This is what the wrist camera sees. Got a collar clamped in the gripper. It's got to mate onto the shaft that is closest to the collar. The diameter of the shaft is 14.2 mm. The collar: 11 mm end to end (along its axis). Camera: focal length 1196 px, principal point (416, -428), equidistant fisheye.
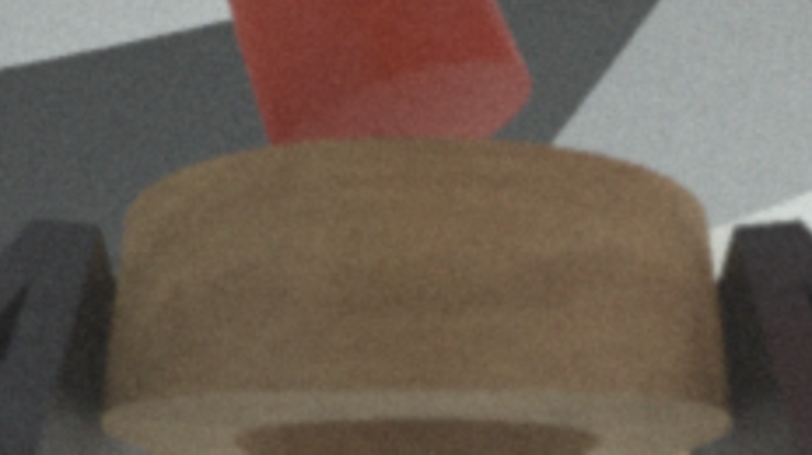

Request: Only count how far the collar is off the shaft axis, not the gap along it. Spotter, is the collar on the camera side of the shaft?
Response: No
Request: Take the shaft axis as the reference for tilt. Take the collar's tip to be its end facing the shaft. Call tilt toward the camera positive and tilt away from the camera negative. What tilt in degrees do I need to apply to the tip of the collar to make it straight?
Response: +5°
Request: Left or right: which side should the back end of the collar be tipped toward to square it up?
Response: Right
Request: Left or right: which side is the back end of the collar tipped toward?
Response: Left
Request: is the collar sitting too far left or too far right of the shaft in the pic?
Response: too far left
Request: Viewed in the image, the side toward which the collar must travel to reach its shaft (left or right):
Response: Right
